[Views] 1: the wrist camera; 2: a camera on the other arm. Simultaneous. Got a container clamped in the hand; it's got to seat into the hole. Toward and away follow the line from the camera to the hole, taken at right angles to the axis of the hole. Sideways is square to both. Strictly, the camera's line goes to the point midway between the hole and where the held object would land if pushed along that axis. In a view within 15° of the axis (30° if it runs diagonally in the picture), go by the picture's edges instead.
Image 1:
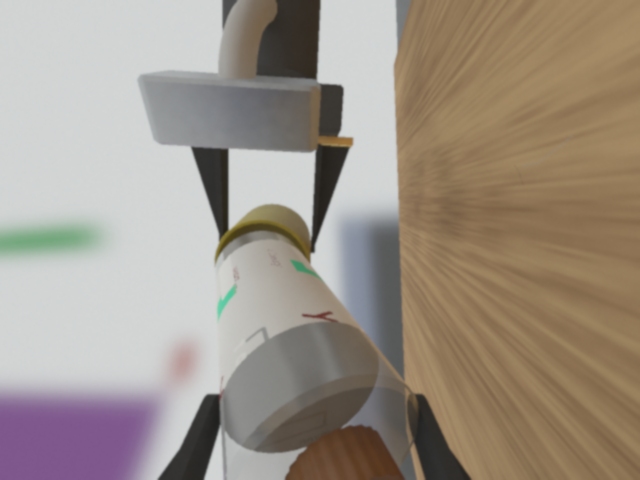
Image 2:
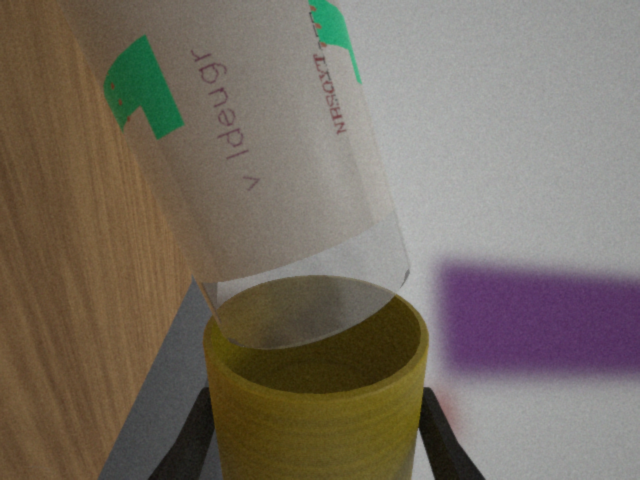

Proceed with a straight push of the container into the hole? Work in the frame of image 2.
Not yet. Swing the container's back end 19° right, pivoting on its leading end. Then push it straight in.
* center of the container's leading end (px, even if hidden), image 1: (260, 271)
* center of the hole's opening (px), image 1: (262, 266)
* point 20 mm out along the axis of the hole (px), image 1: (257, 279)
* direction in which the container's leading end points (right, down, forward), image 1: [-0.34, -0.35, 0.87]
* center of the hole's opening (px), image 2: (316, 315)
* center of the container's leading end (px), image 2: (315, 289)
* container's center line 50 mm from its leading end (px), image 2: (250, 116)
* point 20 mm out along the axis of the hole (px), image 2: (315, 253)
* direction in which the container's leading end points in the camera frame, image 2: [0.33, 0.91, 0.25]
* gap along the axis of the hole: 8.6 mm
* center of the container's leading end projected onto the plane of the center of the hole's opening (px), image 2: (316, 315)
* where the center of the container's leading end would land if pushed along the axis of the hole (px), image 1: (262, 266)
